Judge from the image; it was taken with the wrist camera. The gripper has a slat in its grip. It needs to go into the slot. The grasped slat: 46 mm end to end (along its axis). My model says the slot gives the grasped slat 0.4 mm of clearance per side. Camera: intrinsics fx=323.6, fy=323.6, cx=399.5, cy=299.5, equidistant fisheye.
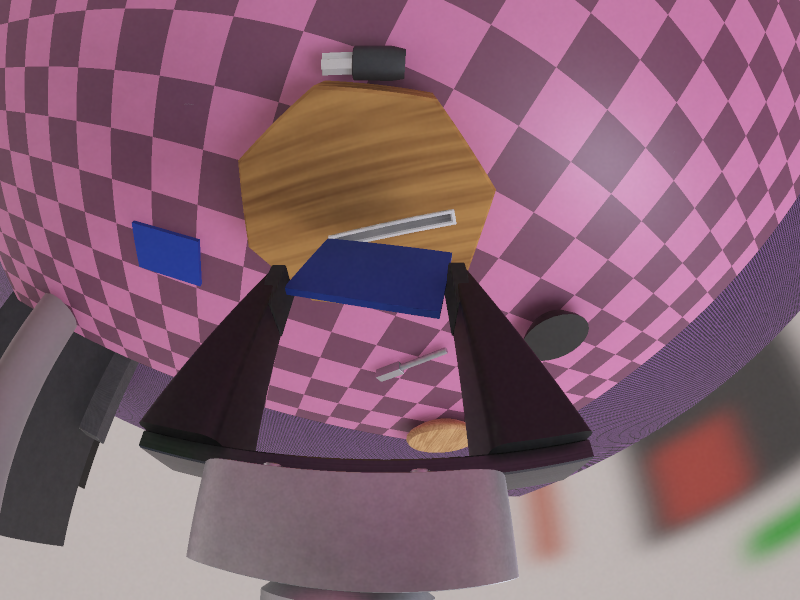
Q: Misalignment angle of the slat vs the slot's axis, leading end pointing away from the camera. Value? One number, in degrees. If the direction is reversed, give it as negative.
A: +6
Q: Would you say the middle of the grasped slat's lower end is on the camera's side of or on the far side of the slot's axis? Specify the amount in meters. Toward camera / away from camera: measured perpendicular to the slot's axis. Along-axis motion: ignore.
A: 0.0008 m to the far side
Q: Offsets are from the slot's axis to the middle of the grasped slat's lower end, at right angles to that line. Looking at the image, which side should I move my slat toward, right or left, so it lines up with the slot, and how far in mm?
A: Right, 1.3 mm
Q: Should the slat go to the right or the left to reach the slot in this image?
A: The right
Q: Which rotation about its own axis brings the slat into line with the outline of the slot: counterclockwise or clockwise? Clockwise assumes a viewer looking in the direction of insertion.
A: counterclockwise
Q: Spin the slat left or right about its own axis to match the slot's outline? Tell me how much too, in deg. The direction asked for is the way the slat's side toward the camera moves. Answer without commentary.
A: 14 degrees left
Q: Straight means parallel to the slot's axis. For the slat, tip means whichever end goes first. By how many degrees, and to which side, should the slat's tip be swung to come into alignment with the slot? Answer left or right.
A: 13 degrees, left
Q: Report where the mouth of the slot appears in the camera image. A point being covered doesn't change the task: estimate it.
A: [390, 229]
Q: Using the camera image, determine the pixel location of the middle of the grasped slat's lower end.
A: [387, 247]
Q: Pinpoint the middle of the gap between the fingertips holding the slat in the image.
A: [366, 279]
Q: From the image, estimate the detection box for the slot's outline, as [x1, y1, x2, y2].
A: [332, 214, 451, 245]
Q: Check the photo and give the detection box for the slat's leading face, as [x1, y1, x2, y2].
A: [327, 238, 452, 258]
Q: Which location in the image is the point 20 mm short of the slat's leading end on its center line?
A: [375, 267]
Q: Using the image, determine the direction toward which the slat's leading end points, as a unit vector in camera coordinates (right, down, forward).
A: [0.23, -0.59, 0.78]
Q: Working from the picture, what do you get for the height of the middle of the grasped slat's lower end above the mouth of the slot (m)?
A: 0.0155
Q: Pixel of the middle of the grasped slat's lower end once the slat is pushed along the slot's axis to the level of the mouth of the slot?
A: [388, 231]
